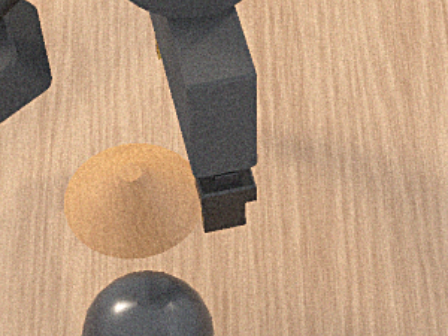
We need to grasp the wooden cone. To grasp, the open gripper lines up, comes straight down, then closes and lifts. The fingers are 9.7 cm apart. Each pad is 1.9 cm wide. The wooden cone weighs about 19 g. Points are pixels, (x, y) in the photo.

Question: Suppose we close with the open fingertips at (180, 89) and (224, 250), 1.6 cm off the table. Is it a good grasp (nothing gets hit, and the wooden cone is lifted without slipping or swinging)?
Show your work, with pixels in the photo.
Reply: Way in: clear.
Between the pads: nothing. They close 0.9 cm short of it.
Answer: No.
